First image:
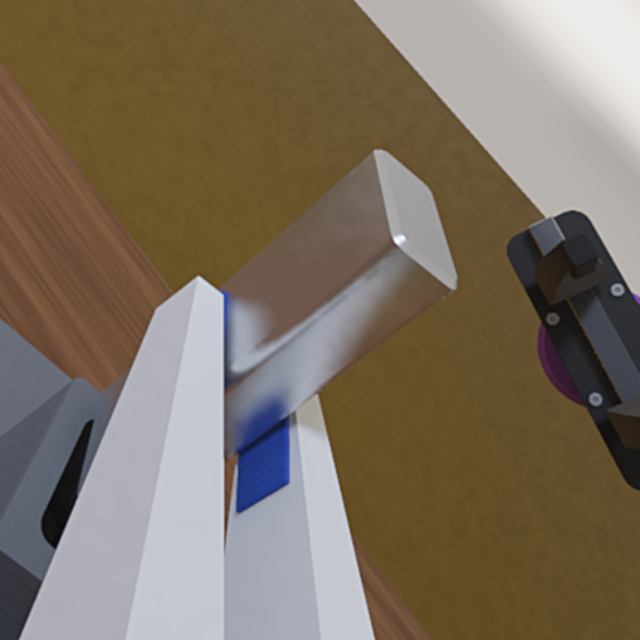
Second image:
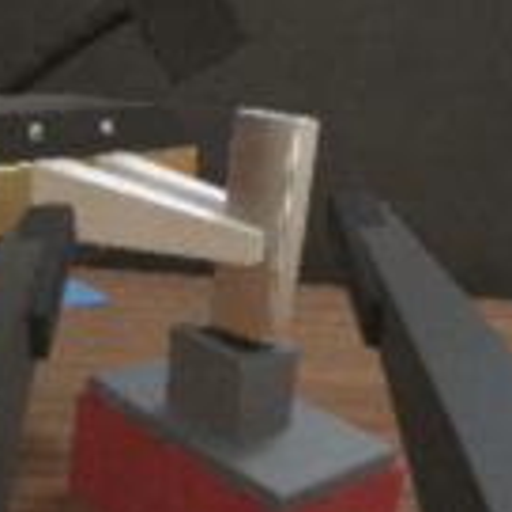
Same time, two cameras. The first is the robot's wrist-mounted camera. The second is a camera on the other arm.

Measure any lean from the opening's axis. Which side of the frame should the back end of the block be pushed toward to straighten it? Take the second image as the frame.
Left
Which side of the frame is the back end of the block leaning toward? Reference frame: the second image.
Right
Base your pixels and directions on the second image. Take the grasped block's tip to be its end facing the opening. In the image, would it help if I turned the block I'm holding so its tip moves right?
Yes
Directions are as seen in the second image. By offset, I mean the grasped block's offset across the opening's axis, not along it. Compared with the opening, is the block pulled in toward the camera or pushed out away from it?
Pulled in
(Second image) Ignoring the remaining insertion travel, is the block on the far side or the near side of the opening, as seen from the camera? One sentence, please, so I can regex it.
It is on the near side.
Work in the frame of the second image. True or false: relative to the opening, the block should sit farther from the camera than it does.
True
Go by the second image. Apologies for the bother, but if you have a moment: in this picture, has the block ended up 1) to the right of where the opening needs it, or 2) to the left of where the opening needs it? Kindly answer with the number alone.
1
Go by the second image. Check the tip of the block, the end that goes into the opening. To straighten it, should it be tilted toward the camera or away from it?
Away from it
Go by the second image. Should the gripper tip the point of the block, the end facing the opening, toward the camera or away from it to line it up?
Away from it
